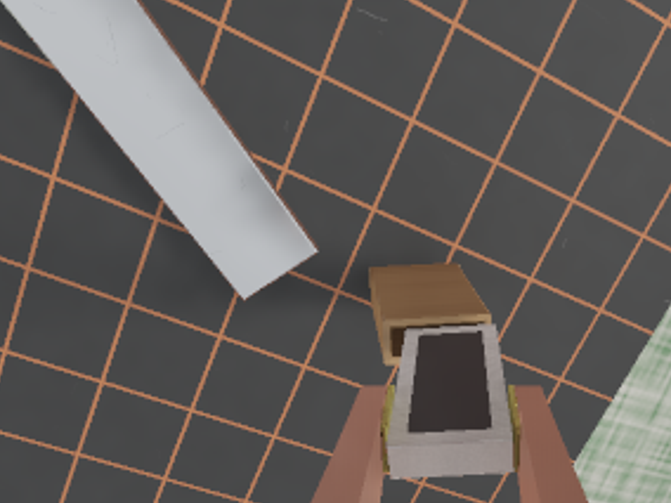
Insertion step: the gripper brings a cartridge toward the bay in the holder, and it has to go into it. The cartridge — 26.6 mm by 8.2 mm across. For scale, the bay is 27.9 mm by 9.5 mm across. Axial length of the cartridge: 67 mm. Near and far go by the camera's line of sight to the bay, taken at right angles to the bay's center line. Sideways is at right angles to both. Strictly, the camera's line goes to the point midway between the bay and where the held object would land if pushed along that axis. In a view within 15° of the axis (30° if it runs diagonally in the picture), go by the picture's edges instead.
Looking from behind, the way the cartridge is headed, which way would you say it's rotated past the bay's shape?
Counterclockwise.

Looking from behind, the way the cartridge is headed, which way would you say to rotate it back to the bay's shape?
Clockwise.

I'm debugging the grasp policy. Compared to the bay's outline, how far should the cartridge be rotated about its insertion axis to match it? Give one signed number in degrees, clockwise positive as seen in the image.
4°

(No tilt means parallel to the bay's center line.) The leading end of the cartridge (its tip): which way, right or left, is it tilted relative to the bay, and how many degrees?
Right, 9°

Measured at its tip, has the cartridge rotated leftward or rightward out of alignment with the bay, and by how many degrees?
Rightward, 9°

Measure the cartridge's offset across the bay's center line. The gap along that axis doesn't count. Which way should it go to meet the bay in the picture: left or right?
Left

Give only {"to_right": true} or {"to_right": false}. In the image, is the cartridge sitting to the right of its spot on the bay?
{"to_right": true}

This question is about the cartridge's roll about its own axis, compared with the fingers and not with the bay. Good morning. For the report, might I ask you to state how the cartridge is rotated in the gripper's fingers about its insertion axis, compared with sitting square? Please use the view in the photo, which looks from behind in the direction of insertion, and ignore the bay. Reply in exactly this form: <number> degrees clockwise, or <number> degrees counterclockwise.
4 degrees counterclockwise

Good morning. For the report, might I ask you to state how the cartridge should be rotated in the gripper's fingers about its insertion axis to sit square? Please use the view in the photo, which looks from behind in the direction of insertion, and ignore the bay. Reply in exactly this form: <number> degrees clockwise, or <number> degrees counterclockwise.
4 degrees clockwise

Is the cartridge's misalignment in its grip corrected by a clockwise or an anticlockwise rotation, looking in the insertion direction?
Clockwise

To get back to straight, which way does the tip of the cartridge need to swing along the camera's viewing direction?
Toward the camera
